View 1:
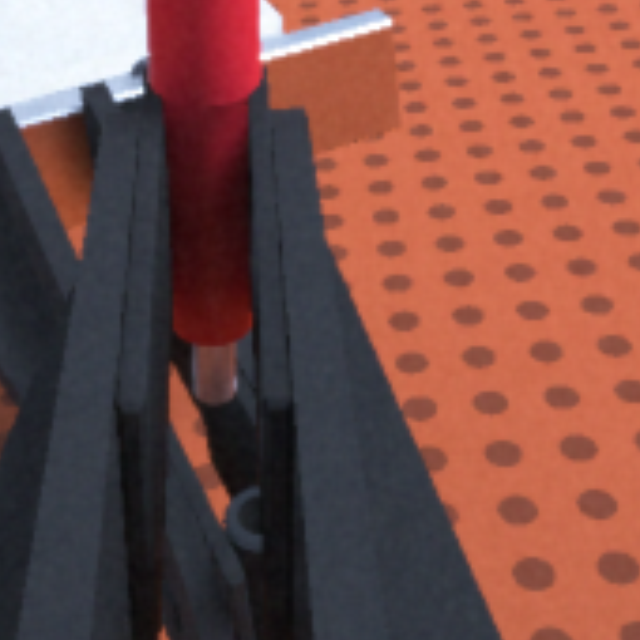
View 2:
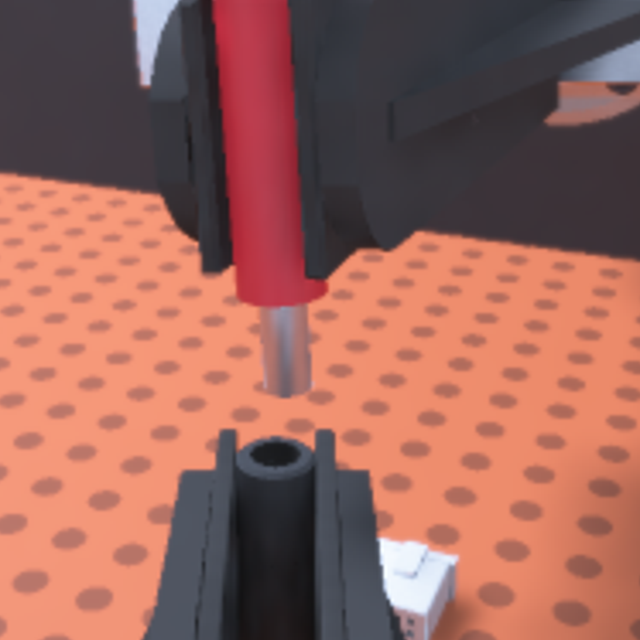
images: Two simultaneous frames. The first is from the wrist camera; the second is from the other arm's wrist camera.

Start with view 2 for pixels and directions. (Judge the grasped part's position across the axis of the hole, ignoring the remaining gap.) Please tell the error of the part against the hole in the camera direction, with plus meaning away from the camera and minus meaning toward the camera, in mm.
-6.0 mm

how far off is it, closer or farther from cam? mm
closer, 6.0 mm

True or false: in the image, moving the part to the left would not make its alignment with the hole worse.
True

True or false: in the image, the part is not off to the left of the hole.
True

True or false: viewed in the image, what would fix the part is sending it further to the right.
False

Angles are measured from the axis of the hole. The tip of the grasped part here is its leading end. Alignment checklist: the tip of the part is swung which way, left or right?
right

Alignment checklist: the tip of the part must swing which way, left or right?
left

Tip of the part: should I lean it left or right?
Left.

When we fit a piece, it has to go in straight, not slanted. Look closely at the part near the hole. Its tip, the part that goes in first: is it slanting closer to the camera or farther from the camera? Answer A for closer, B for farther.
A
